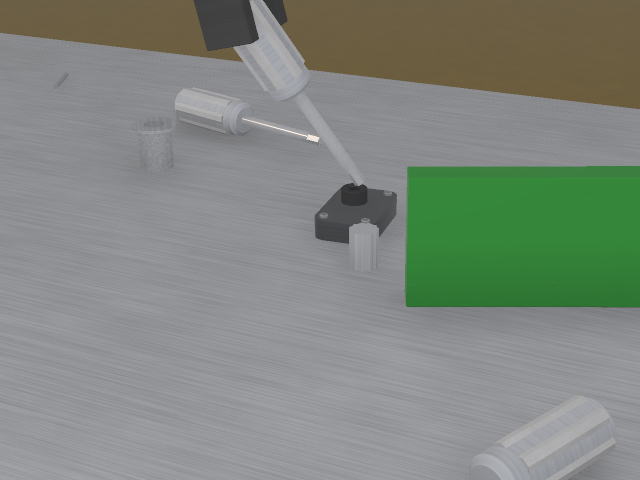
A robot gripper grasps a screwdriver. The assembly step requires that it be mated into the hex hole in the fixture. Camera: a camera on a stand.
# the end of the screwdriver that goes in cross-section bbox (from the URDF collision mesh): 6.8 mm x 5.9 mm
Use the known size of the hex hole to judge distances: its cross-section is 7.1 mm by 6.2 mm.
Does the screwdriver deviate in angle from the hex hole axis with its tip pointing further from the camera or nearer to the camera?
further
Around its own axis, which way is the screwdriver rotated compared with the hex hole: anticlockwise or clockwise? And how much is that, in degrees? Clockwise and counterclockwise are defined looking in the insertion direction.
Can't tell exactly from this view: somewhere between 21° clockwise and 18° anticlockwise. A closer look or another angle would help.
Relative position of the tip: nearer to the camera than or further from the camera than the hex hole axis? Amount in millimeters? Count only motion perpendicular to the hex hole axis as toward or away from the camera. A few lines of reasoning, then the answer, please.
Tip at (360, 182), hex hole at (354, 187)
Gap along the axis ≈ 5.4 mm
Pushed straight in, it lands at (360, 191)
Its miss has a component of 3.7 px nearer to the camera
Scale that way ≈ 0.66 px/mm
Offset = 3.7 / 0.66 = 5.6 mm
Final answer: nearer, 5.6 mm
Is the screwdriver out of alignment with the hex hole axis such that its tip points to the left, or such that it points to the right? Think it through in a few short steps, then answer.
Tip at (360, 182)
50 mm back along its center line: (313, 116)
If it were straight, that would be at (360, 96)
The difference has a component of 46.8 px to the left
At about 1.85 px/mm, that's 46.8 / 1.85 = 25.3 mm
Its top leans asin(25.3 / 50) = 30° that way, so its tip points to the right
Final answer: right
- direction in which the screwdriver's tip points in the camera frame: [0.52, 0.69, 0.50]
